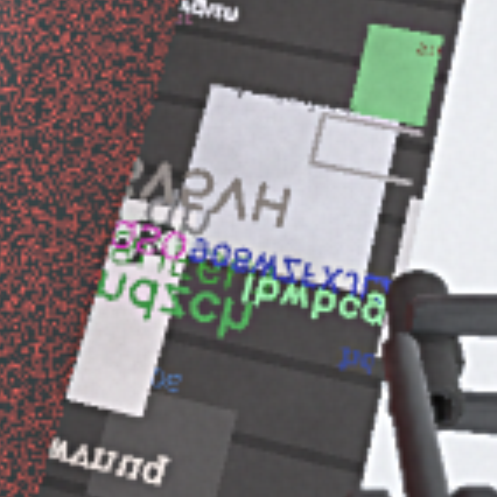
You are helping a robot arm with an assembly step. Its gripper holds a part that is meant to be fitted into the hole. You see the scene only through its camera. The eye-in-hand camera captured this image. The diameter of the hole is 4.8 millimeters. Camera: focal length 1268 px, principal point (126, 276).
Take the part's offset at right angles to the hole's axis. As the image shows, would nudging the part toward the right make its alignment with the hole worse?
No
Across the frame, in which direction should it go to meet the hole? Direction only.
right
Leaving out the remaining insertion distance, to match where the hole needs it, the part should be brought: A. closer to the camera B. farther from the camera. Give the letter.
B
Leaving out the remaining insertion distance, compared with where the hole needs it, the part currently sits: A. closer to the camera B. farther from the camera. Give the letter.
A
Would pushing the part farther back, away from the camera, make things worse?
No
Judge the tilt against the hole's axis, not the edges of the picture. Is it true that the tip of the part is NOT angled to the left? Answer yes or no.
no
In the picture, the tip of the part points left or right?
left
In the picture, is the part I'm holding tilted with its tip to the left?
Yes
